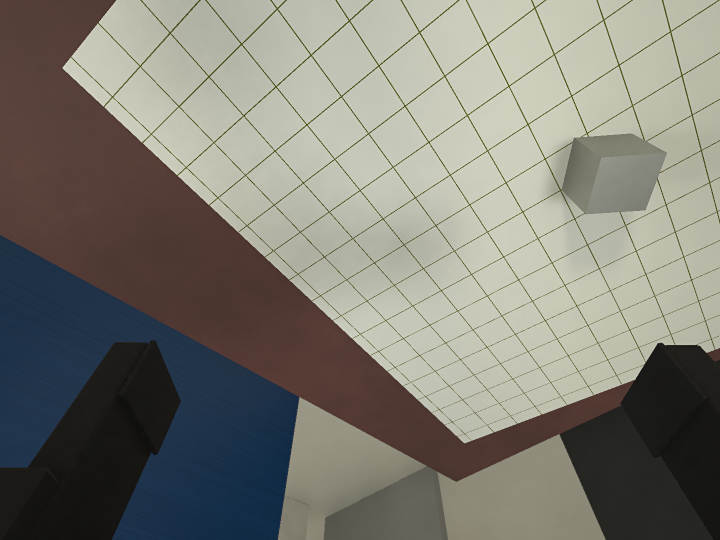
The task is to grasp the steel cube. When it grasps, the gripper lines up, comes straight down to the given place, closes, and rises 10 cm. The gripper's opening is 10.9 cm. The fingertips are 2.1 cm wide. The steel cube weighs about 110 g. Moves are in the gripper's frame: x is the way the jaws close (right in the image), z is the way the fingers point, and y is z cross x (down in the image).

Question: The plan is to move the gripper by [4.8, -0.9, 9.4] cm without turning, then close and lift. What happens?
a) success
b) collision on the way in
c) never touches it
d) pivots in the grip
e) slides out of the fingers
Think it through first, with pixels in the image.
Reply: Open fingertips: [369, 179] and [634, 180]
Their height above the table: 1.7 cm
Way in: a finger hits the steel cube at [657, 161].
Answer: b

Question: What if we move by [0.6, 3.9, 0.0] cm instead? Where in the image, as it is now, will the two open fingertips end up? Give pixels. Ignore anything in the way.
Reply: [228, 462] and [603, 464]
